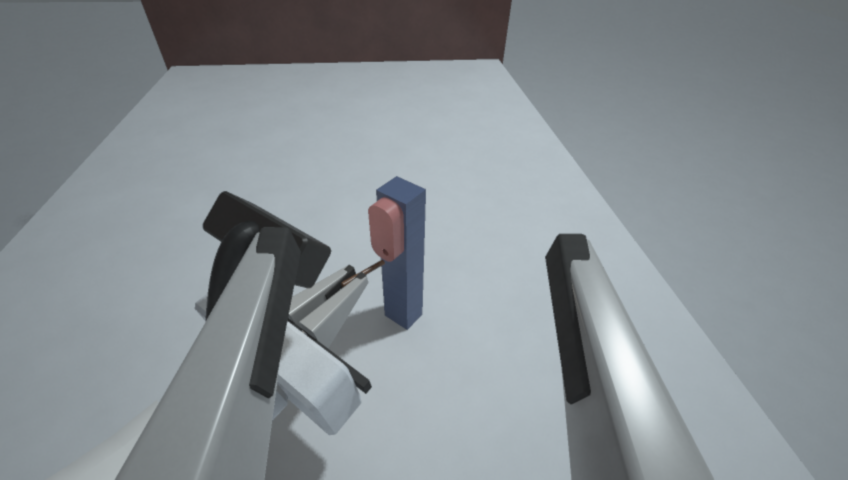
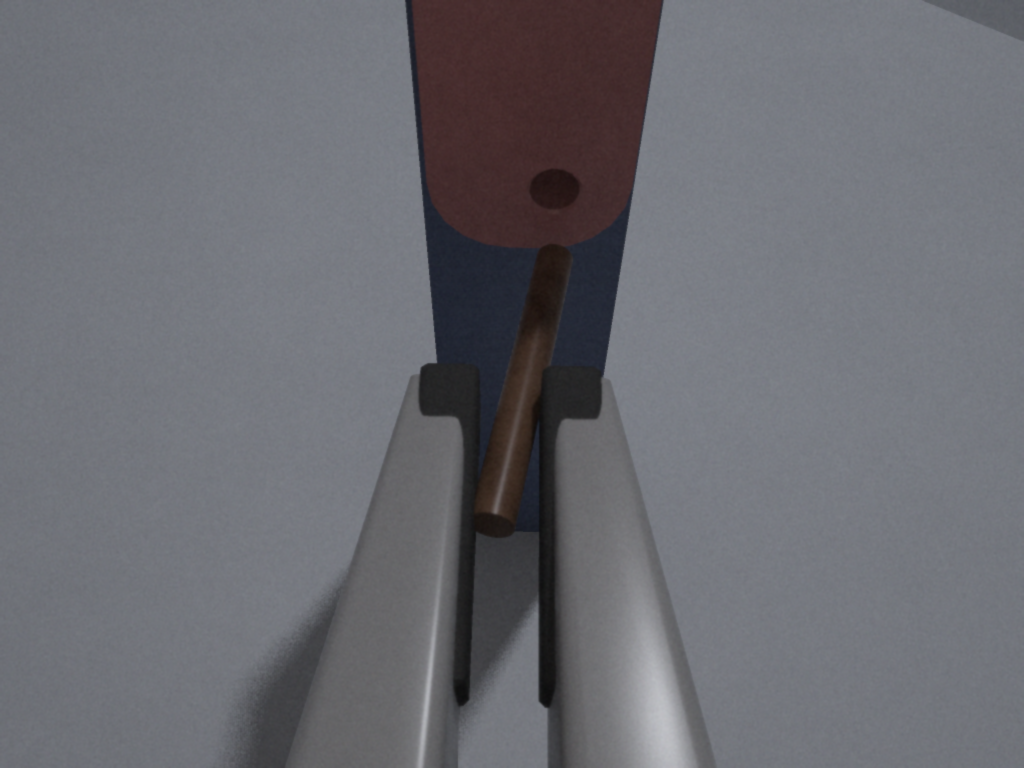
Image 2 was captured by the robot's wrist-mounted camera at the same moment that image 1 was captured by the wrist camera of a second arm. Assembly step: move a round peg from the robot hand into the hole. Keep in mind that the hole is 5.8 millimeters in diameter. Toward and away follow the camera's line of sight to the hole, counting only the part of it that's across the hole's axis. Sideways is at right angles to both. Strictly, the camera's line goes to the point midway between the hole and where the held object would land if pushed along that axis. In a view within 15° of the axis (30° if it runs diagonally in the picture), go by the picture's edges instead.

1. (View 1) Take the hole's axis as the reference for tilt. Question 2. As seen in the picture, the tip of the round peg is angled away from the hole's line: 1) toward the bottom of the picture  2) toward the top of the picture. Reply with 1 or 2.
1

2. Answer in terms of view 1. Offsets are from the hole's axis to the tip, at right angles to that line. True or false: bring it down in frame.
False

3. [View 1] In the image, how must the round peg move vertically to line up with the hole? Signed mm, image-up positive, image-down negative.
+4.5 mm

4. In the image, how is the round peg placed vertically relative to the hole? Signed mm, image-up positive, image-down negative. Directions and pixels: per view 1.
-4.5 mm

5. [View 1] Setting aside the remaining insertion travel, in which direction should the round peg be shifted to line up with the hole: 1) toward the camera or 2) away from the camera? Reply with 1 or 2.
1

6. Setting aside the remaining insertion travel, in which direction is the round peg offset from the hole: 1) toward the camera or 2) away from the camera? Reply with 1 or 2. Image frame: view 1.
2

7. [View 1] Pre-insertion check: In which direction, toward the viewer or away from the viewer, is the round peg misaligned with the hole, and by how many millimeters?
Away from the viewer, 5.7 mm

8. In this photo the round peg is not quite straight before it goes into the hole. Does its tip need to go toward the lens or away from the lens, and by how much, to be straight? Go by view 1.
Away from the lens, 5°

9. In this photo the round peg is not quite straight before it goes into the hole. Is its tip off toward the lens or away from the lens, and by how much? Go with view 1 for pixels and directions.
Toward the lens, 5°

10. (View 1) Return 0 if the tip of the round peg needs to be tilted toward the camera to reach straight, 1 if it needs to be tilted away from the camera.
1
